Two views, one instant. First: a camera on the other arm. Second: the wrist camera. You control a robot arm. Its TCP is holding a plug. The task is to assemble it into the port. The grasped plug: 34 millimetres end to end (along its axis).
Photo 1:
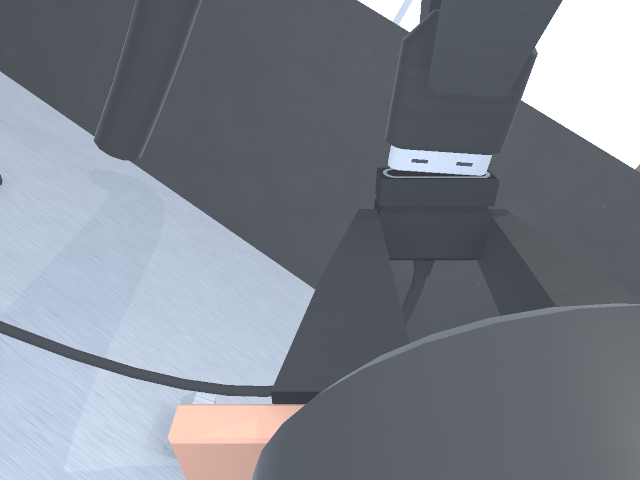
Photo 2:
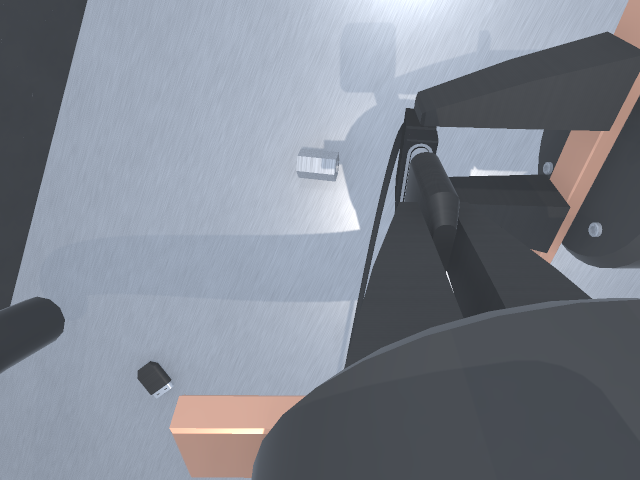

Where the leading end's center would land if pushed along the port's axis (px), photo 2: (414,182)
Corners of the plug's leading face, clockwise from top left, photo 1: (387,160), (480,166), (487,176), (389,170)
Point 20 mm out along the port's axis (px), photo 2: (416,221)
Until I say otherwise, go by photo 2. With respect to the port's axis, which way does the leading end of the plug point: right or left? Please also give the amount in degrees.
8.8° left
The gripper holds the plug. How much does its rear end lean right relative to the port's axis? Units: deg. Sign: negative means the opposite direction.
8.8
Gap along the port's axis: 1.2 mm
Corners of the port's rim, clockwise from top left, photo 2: (411,146), (431,147), (417,213), (400,212)
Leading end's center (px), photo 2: (415,184)
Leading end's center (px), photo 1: (436,168)
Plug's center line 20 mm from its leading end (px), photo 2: (428,221)
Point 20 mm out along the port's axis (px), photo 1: (448,89)
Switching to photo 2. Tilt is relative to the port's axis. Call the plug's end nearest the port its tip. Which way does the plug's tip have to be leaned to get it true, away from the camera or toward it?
Toward
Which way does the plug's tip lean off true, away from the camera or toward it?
Away
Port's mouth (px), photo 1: (436,173)
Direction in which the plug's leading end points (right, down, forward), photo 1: [-0.07, 0.80, 0.60]
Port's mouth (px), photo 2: (414,182)
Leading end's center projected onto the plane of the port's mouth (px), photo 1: (436,173)
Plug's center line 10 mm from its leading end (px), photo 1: (446,130)
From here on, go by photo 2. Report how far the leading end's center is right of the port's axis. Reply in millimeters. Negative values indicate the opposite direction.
0.0
